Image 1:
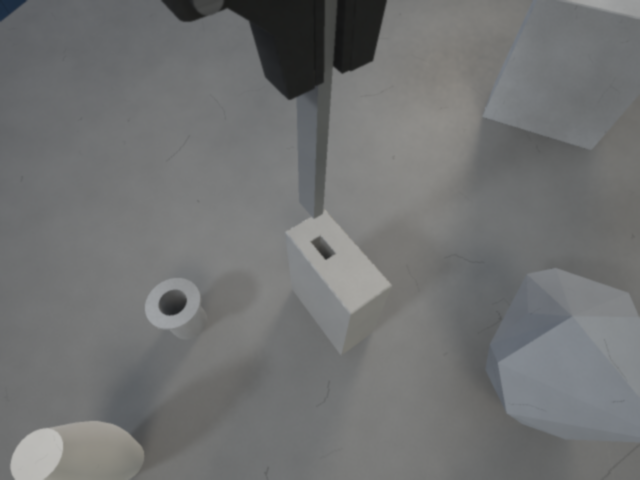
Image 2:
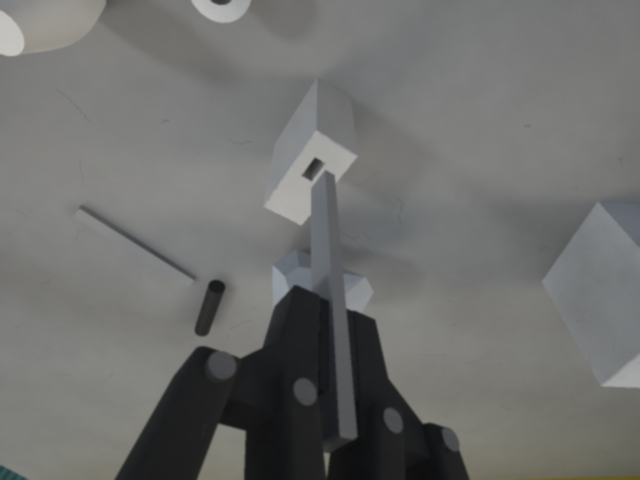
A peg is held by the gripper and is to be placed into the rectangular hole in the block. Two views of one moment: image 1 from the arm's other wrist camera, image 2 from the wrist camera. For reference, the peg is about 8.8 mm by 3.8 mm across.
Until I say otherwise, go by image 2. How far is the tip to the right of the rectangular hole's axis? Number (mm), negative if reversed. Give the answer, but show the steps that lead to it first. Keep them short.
Tip at [322, 180], rectangular hole at [313, 169]
Gap along the axis ≈ 16.8 mm
Pushed straight in, it lands at [322, 155]
Its miss has a component of 9.1 px to the right
Scale that way ≈ 2.66 px/mm
Offset = 9.1 / 2.66 = 3.4 mm
=> 3.4
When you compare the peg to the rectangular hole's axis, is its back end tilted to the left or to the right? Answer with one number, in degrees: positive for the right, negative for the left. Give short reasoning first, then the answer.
Tip at [322, 180]
50 mm back along its center line: [327, 298]
If it were straight, that would be at [322, 296]
The difference has a component of 4.8 px to the right
At about 4.13 px/mm, that's 4.8 / 4.13 = 1.2 mm
Its back end leans asin(1.2 / 50) = 1° that way, so its tip points to the left
=> 1
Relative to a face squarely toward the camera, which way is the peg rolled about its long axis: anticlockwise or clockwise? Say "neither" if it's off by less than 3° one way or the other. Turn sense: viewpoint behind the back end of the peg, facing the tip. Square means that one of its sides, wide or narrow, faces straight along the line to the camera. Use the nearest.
Clockwise
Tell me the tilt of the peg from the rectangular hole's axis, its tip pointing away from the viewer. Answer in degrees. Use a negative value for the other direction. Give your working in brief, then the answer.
Tip at [322, 180]
50 mm back along its center line: [327, 298]
If it were straight, that would be at [322, 296]
The difference has a component of 1.7 px away from the viewer
At about 2.65 px/mm, that's 1.7 / 2.65 = 0.6 mm
Its back end leans asin(0.6 / 50) = 1° that way, so its tip points toward the viewer
=> -1
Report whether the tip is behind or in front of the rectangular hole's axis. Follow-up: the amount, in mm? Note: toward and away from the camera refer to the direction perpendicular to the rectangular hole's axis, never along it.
6.1 mm in front
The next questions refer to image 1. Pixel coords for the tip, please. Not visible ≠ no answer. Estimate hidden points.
[310, 208]
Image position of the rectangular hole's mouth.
[323, 247]
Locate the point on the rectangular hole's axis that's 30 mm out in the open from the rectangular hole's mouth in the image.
[324, 197]
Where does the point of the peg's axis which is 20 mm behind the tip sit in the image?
[311, 168]
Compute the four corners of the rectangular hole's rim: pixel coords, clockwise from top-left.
[310, 241], [320, 235], [335, 253], [325, 259]
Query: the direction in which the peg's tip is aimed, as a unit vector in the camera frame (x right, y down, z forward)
[-0.03, 0.53, 0.85]
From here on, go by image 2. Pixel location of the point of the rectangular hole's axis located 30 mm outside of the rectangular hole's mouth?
[311, 219]
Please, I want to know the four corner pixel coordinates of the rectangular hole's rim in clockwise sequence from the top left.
[315, 157], [325, 163], [311, 181], [301, 176]
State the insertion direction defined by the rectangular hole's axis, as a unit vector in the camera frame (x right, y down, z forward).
[0.00, -0.67, 0.74]
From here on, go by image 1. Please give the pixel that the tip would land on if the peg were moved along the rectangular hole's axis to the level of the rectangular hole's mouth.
[311, 234]
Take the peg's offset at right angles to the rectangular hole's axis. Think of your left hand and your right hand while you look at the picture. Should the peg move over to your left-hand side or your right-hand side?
It should move over to the right-hand side.
